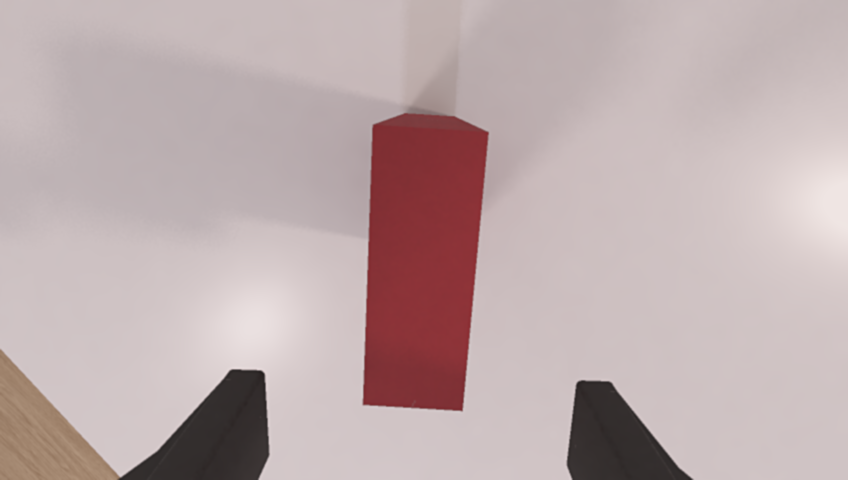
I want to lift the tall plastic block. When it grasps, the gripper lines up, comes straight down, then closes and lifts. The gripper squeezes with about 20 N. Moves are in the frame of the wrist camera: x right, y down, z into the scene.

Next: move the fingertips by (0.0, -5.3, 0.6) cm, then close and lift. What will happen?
It's held firmly, and lifts cleanly.
